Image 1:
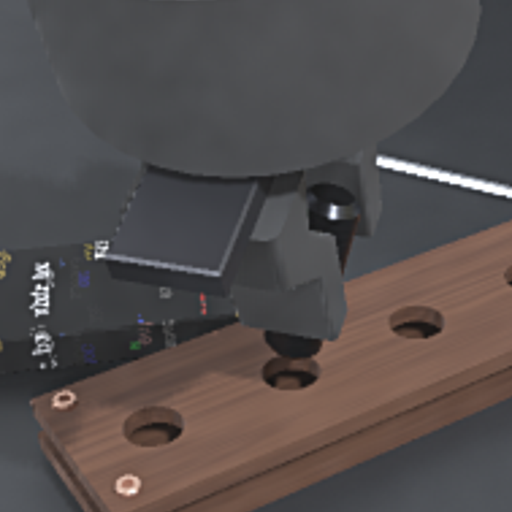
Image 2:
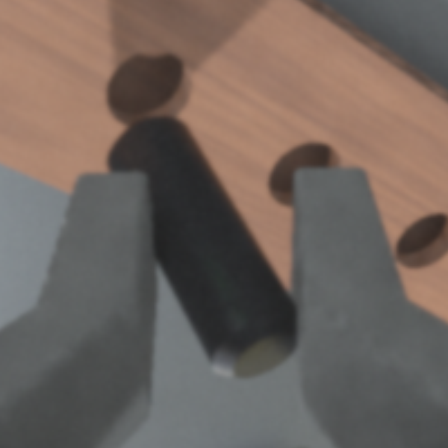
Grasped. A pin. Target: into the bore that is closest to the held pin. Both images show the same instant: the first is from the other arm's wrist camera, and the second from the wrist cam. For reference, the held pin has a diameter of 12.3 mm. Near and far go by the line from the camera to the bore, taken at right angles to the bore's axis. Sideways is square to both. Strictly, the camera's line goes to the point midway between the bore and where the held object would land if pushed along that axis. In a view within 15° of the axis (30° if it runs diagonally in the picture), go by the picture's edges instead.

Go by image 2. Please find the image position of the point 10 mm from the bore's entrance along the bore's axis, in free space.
[169, 128]

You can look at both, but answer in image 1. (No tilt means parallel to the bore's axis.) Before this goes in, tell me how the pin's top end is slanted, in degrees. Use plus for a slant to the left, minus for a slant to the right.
-16°

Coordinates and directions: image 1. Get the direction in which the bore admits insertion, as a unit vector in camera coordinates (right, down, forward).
[0.02, 0.79, 0.61]

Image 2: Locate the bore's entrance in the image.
[149, 91]

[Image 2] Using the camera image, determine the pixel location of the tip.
[143, 140]

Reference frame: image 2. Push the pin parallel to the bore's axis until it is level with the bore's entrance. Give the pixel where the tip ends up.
[126, 105]

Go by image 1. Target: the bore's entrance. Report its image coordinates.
[291, 371]

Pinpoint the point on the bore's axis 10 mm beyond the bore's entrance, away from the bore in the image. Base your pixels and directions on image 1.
[288, 334]

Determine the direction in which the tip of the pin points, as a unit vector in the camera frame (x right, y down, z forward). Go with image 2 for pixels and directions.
[-0.43, -0.75, 0.50]

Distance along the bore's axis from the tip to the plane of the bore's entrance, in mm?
9.4 mm

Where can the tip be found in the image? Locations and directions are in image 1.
[290, 347]

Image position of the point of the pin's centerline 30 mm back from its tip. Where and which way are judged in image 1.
[324, 223]

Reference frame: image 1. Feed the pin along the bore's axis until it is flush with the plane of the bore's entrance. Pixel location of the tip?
[292, 382]

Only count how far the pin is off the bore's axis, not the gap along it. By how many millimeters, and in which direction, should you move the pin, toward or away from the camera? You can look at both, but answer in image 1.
3.8 mm away from the camera

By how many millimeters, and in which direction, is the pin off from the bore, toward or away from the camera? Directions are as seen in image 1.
3.8 mm toward the camera

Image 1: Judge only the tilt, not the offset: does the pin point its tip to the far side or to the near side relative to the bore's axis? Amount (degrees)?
Near side, 2 degrees

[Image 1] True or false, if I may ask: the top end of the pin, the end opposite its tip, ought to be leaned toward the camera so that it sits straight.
True
